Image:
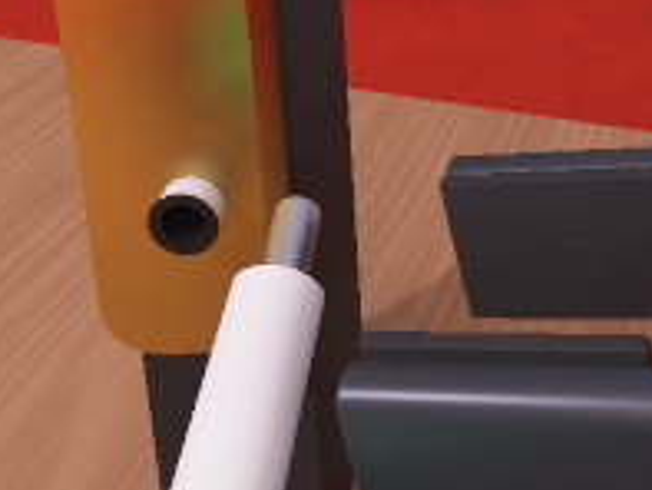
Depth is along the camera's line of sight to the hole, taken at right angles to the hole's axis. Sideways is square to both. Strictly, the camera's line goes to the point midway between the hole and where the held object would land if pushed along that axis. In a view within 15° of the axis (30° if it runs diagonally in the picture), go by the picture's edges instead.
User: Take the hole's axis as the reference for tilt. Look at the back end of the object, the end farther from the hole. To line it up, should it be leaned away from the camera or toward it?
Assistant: Toward it
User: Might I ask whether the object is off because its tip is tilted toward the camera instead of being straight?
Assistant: Yes
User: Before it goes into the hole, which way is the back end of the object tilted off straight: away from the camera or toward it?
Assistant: The back end is tilted 18° away from the camera.
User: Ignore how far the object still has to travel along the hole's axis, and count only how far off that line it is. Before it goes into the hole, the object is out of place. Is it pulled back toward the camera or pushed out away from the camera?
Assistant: Pulled back
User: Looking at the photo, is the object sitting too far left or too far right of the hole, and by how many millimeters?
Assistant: Too far right, 12.6 mm
